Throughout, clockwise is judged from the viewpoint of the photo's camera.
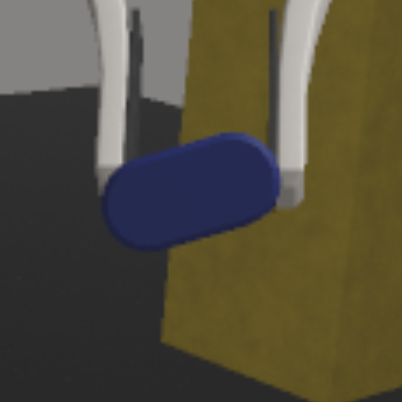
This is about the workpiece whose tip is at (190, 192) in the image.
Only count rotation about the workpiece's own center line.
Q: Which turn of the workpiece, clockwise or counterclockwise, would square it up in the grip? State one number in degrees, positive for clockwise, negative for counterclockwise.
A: +17
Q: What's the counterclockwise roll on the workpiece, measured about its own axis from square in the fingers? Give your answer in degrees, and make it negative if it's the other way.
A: +17
